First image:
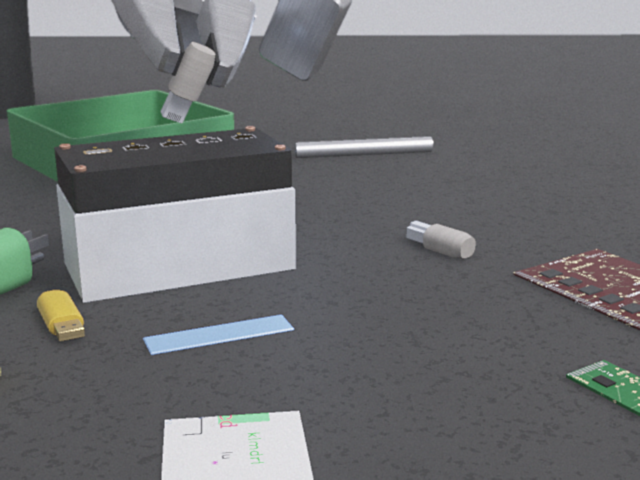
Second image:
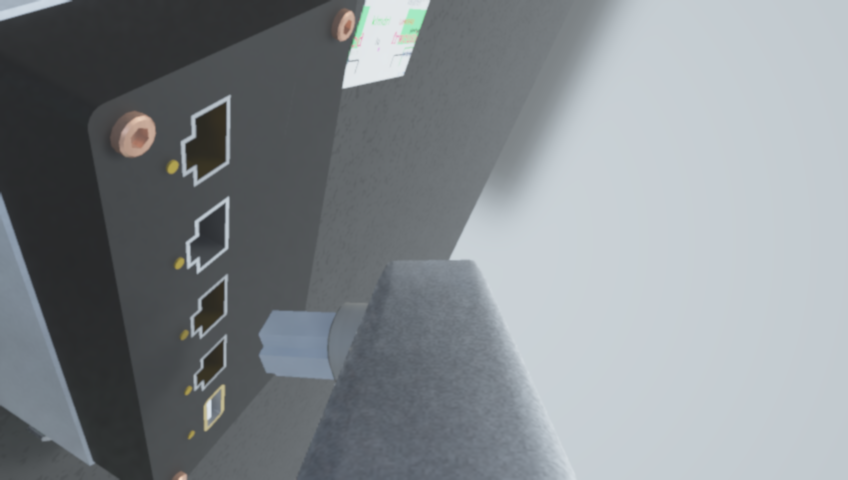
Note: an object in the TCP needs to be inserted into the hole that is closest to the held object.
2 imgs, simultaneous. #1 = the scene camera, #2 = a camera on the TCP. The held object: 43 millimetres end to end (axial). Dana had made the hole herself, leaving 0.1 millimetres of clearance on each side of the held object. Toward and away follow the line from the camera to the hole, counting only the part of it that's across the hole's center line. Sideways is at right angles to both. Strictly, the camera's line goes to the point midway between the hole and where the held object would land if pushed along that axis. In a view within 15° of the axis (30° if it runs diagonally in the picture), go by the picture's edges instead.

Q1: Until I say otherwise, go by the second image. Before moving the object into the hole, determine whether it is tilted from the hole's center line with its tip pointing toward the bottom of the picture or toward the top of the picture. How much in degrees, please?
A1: Down, 24 degrees
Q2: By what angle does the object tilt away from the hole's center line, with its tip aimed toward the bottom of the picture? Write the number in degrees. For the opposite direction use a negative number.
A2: +24
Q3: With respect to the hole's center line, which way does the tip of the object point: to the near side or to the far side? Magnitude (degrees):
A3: Far side, 14 degrees
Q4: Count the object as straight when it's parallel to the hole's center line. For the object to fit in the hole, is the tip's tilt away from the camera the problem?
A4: Yes
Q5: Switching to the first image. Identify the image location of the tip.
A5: (171, 117)
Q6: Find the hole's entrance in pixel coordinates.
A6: (172, 143)
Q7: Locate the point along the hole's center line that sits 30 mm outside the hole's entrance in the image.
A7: (169, 90)
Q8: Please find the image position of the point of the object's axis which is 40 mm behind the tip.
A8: (201, 53)
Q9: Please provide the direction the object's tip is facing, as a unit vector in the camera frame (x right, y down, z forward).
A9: [-0.46, 0.81, 0.37]
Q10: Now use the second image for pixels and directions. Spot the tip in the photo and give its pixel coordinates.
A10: (273, 343)
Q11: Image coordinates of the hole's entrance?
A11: (213, 307)
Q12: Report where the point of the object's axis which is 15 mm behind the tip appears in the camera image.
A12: (343, 346)
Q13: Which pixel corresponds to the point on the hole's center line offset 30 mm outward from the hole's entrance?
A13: (337, 381)
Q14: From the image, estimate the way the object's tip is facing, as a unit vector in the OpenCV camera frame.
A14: [-0.97, 0.00, 0.24]
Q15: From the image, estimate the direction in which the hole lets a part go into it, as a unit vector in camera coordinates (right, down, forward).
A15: [-0.87, -0.46, 0.16]
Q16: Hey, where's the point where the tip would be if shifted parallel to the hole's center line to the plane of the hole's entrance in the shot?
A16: (213, 307)
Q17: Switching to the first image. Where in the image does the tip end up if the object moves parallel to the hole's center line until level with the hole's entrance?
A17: (172, 143)
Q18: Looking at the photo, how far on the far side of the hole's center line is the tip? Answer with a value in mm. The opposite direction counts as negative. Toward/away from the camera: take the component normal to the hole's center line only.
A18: 0
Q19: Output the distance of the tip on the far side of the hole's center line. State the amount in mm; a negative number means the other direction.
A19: 0
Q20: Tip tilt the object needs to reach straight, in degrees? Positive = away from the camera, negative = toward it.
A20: -9°
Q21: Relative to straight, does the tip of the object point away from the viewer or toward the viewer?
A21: away
